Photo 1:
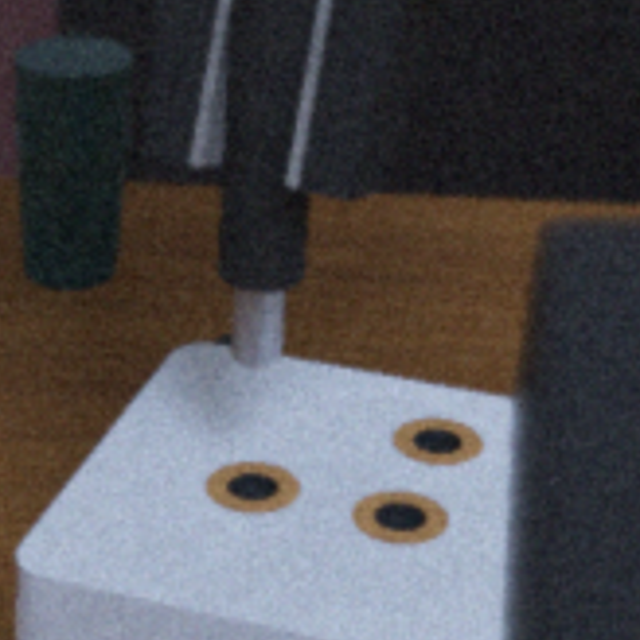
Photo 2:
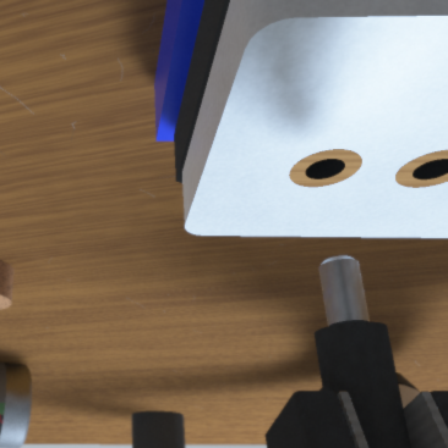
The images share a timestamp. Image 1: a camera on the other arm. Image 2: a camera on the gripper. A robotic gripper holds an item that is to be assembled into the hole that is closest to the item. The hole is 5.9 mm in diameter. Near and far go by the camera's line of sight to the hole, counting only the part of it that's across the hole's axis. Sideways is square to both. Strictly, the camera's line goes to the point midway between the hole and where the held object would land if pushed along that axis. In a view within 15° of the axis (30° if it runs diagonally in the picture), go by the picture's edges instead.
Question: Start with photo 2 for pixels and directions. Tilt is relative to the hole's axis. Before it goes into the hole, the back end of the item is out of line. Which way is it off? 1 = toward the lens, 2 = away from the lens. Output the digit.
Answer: 2
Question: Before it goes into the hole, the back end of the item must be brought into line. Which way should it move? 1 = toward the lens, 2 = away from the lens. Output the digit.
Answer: 1
